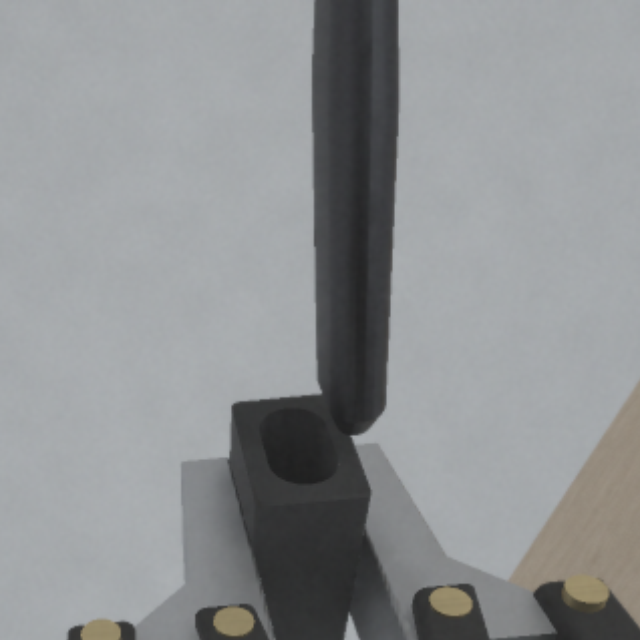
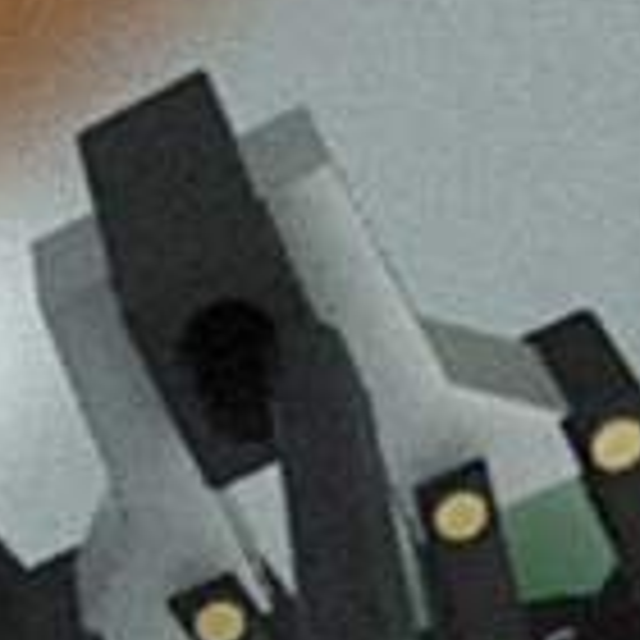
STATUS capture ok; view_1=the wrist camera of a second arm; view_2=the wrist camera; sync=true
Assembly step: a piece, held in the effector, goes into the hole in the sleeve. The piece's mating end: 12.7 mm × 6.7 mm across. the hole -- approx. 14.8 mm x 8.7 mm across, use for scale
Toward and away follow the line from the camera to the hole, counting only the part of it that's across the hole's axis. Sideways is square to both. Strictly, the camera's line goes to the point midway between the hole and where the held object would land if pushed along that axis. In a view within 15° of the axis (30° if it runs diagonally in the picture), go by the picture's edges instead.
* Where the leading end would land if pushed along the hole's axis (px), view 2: (307, 340)
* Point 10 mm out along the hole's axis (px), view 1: (304, 382)
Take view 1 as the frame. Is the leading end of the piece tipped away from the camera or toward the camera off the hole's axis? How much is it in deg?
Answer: 0 degrees
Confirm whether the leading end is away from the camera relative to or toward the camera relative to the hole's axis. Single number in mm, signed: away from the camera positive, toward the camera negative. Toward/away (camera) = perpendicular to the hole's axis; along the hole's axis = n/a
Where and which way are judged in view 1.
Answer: 2.0
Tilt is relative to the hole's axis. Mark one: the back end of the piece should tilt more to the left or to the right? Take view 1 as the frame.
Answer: right
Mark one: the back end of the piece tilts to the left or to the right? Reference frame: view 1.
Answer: left
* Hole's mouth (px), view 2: (241, 374)
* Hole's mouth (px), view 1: (298, 444)
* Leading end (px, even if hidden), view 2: (315, 361)
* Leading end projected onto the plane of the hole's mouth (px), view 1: (346, 439)
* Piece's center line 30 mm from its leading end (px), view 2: (348, 561)
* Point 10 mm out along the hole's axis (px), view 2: (260, 432)
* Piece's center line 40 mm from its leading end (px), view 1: (354, 90)
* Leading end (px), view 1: (350, 416)
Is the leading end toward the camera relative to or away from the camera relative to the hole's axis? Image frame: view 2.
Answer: Toward
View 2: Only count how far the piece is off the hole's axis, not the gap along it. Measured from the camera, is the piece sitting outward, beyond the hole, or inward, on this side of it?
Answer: Inward
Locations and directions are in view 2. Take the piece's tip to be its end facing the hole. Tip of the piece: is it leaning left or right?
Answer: Right.
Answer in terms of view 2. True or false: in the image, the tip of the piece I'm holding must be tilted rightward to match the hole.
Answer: False
